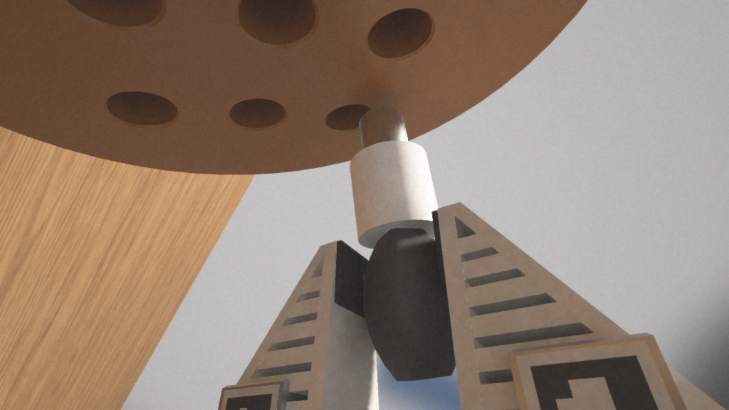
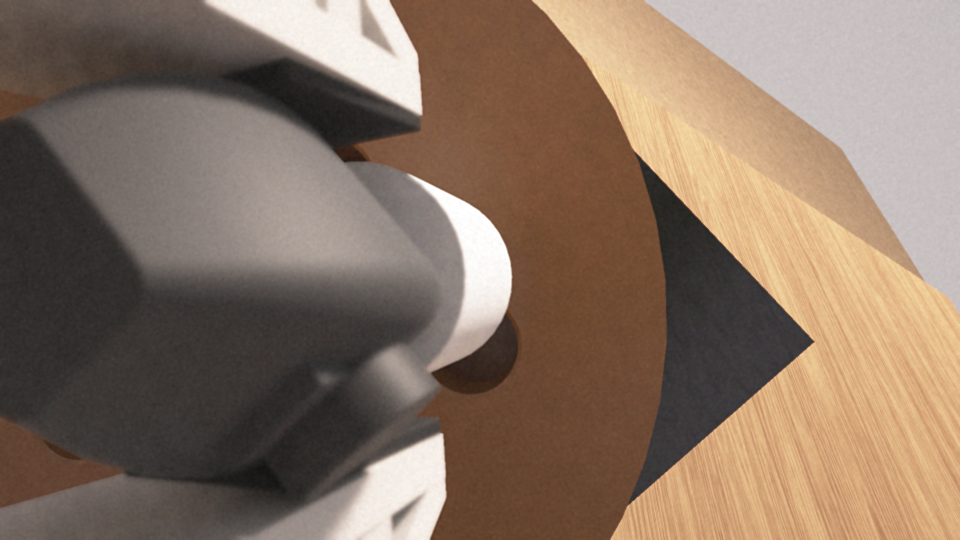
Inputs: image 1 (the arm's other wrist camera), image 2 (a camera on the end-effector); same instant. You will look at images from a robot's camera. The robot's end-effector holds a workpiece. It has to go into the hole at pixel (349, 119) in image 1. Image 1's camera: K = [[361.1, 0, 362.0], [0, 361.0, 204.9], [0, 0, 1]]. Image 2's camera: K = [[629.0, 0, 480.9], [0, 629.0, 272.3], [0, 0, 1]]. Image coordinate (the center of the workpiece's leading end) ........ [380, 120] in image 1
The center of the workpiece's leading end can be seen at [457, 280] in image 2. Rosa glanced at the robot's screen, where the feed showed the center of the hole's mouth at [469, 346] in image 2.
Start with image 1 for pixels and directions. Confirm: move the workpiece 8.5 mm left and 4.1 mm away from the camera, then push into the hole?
No. Tilt the workpiece's rear end 4 degrees right and 8 degrees away from the camera, pivoting on its tip. Then make that move, and slide it straight in.
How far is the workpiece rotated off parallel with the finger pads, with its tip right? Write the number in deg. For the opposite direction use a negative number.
0
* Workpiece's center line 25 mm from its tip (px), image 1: [394, 203]
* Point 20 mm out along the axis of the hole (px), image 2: [452, 361]
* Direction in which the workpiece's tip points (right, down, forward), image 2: [0.23, 0.02, 0.97]
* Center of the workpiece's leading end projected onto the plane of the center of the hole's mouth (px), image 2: [461, 281]
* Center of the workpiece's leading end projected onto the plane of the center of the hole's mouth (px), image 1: [377, 105]
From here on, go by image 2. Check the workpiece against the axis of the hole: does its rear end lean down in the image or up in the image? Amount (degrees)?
1 degree down
